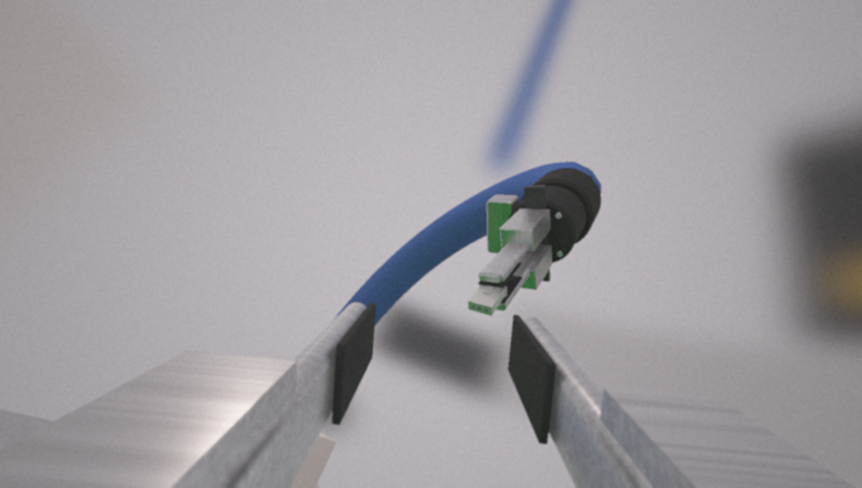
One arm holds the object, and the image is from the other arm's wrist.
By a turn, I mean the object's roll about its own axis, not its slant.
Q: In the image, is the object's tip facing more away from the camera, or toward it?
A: Toward
